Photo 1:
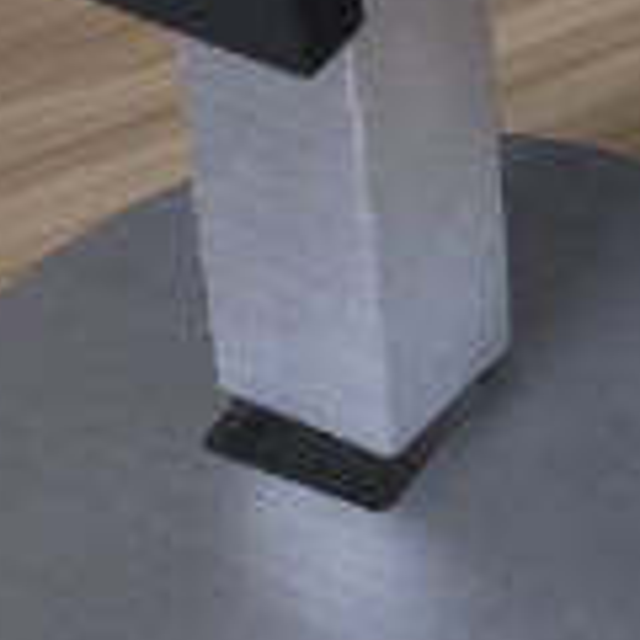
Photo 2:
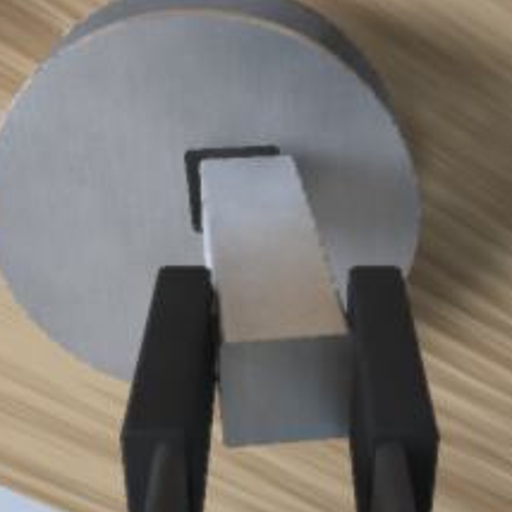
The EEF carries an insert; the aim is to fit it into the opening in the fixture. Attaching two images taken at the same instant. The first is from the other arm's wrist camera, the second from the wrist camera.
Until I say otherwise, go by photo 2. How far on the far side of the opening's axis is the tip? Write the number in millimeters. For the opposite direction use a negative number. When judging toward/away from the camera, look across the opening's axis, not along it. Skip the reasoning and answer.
0.2
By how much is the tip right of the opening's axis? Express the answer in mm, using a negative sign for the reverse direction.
2.8
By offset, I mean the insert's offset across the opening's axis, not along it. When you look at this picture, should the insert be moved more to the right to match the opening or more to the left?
left
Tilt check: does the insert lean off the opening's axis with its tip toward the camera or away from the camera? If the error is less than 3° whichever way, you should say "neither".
neither
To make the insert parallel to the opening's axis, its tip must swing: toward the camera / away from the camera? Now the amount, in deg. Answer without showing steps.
1° toward
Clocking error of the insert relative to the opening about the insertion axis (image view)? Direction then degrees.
CW 3 deg
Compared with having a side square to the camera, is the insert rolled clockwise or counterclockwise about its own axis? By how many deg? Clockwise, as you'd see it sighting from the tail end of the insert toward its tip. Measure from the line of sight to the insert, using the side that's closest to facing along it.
9° clockwise
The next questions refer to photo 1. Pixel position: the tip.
(366, 361)
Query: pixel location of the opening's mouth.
(349, 406)
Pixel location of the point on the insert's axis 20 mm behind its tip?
(347, 177)
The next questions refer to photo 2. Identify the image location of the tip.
(247, 199)
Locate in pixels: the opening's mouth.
(235, 190)
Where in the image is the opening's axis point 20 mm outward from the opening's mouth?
(230, 237)
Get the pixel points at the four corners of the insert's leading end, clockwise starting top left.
(199, 160), (294, 155), (293, 237), (203, 242)
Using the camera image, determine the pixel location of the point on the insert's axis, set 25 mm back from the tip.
(260, 261)
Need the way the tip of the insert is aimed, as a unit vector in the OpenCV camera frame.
[-0.12, -0.44, 0.89]
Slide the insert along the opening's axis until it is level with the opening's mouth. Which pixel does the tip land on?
(248, 192)
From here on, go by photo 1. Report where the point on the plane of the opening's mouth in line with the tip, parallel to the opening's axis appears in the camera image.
(371, 387)
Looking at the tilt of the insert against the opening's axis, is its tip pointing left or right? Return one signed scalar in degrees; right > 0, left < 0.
-5
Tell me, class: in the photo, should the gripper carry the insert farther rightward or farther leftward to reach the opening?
It should carry it farther leftward.
